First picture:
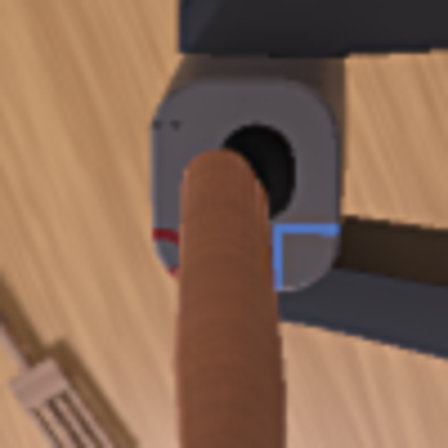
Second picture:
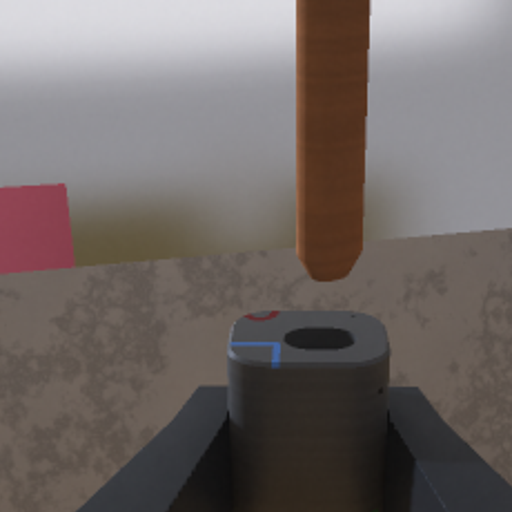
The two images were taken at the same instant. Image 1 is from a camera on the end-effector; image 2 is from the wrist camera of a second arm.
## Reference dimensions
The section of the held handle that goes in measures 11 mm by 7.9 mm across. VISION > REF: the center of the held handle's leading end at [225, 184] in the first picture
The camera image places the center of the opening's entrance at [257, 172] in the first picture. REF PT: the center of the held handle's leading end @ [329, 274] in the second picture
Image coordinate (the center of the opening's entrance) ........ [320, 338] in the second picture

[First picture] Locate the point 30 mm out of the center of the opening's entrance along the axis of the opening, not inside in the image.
[237, 251]
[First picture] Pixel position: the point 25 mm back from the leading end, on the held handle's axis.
[226, 254]
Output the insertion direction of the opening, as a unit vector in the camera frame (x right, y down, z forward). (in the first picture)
[0.05, -0.24, 0.97]
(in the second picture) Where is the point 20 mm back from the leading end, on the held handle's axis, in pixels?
[330, 154]
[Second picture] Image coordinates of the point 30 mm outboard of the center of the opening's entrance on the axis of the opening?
[322, 156]
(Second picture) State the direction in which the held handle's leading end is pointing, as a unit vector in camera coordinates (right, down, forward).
[-0.01, 0.88, 0.47]
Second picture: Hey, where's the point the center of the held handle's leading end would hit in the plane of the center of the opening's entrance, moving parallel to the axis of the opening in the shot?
[328, 331]
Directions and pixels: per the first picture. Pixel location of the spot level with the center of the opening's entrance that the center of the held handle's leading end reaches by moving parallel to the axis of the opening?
[232, 161]
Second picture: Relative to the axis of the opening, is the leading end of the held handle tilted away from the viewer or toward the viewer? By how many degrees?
5 degrees away
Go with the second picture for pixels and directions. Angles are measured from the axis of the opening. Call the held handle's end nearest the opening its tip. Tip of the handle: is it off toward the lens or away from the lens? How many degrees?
Away from the lens, 5°
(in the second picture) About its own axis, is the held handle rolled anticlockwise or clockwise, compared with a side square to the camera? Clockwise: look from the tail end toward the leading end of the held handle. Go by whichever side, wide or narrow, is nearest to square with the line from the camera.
anticlockwise
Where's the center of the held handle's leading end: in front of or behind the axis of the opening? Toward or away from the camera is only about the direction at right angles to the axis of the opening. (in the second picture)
behind
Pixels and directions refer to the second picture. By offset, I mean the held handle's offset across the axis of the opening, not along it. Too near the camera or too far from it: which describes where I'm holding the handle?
Too far from it.
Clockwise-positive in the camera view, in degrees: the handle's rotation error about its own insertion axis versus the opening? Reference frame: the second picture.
-30°
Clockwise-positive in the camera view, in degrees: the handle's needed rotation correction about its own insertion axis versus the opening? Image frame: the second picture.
30°
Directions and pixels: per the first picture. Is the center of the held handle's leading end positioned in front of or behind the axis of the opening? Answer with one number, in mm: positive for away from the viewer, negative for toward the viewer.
-0.5
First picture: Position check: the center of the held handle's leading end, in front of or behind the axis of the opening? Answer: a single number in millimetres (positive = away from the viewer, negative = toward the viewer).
-0.5
